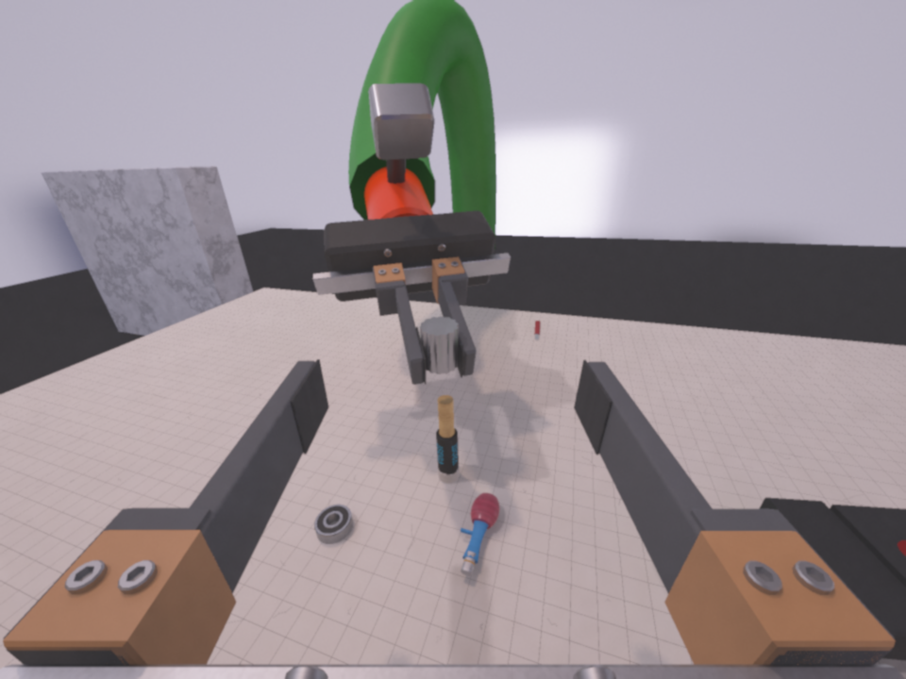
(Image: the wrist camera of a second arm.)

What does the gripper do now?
Tilt the held knob's top 6° to the far side, pivoting on its lower end. Move the held knob 1.6 mm right. Then push it straight on.

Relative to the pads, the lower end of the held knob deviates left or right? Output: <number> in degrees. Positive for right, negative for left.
0

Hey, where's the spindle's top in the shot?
[445, 399]

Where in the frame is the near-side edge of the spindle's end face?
[445, 404]

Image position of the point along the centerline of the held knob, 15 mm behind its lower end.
[439, 339]

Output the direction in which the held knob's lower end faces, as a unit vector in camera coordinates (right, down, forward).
[0.02, 0.85, 0.53]

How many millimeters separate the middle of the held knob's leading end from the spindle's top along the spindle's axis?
23.7 mm

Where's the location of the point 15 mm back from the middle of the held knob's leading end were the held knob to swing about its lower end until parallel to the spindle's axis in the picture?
[439, 337]

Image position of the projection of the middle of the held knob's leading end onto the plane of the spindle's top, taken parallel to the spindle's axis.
[442, 400]
